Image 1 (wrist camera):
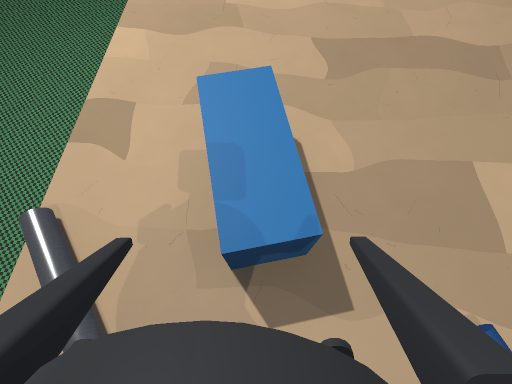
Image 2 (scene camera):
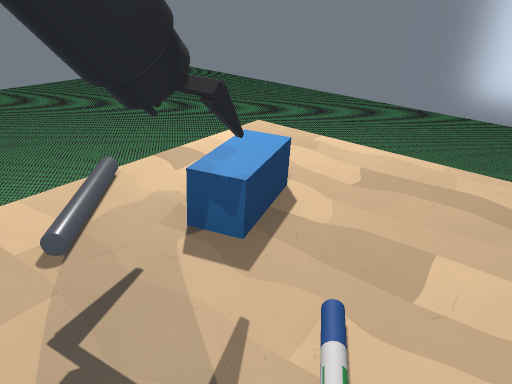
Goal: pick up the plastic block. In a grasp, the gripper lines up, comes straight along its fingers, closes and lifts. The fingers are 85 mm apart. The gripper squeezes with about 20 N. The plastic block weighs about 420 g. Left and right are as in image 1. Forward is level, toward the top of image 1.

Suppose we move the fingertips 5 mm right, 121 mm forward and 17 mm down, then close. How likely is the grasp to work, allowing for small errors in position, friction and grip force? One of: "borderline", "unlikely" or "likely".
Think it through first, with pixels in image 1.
Open fingertips: [187, 61] and [320, 60]
Their height above the table: 86 mm
Way in: clear.
Between the pads: nothing. They close 36 mm short of it.
Answer: unlikely
